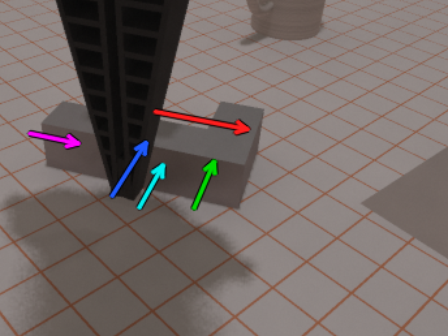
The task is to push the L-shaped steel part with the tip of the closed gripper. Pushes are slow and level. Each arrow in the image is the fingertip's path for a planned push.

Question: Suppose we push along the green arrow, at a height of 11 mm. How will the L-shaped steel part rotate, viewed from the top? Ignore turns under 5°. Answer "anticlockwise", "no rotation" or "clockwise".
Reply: anticlockwise
